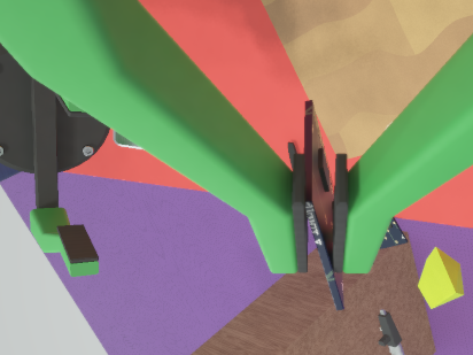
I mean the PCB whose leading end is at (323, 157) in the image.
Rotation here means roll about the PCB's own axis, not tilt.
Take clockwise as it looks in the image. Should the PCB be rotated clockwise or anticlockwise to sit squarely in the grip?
clockwise
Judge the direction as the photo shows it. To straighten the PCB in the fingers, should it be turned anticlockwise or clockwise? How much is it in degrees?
clockwise, 12°
